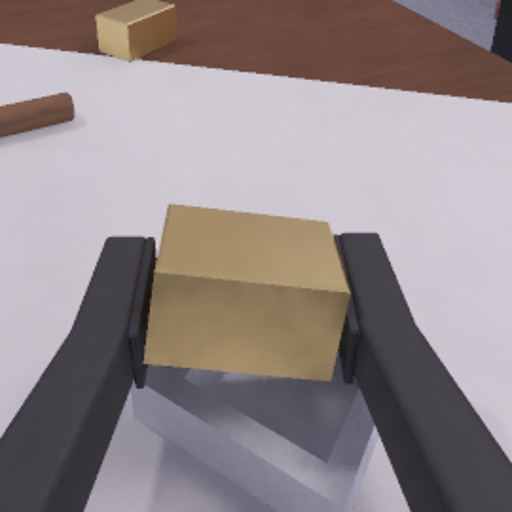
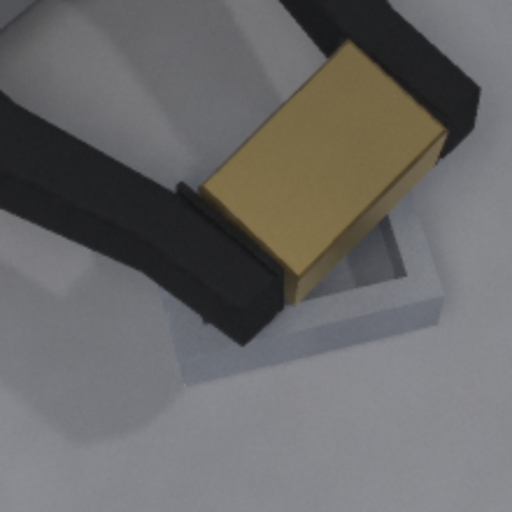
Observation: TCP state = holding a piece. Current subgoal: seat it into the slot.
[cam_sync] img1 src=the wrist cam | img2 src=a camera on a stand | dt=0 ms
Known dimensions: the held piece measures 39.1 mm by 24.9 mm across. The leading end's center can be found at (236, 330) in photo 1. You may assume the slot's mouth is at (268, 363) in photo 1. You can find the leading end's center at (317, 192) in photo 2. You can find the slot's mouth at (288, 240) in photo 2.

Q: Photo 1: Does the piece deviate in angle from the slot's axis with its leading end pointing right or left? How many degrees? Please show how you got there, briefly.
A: Leading end at (236, 330)
20 mm back along its center line: (249, 255)
If it were straight, that would be at (237, 264)
The difference has a component of 11.9 px right
At about 4.62 px/mm, that's 11.9 / 4.62 = 2.6 mm
Its top leans asin(2.6 / 20) = 7° that way, so its leading end points left
So: 7° left

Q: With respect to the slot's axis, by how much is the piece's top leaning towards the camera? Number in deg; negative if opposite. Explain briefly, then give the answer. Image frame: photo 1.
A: If it were straight, the piece would be seen about 39° from end-on
It's seen about 49° from end-on
Its top leans 49 - 39 = 10° away from the camera, so its leading end points towards the camera
So: -10

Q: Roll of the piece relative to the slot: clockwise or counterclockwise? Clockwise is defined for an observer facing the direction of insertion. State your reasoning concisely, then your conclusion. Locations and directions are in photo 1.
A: Across its leading end, its midline runs from (154, 322) to (317, 338)
Matched to the slot, that would run from (170, 294) to (311, 372)
So it's rolled about 31° counterclockwise
So: counterclockwise

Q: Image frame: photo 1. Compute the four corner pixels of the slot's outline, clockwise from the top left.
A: (225, 288), (371, 359), (327, 463), (164, 367)

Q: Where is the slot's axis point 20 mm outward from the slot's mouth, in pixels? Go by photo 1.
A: (271, 301)

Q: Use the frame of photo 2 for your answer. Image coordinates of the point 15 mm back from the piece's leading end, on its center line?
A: (321, 170)

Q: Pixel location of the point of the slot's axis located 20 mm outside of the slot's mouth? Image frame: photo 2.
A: (289, 193)

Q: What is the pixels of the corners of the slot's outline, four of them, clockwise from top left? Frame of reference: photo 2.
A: (170, 205), (369, 158), (407, 276), (203, 325)

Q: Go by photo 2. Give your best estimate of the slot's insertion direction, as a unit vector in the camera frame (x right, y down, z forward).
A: [0.00, 0.38, 0.92]

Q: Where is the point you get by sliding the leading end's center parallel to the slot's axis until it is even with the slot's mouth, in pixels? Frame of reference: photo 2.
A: (316, 216)

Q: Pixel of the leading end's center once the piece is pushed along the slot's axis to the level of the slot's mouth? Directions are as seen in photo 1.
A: (236, 361)
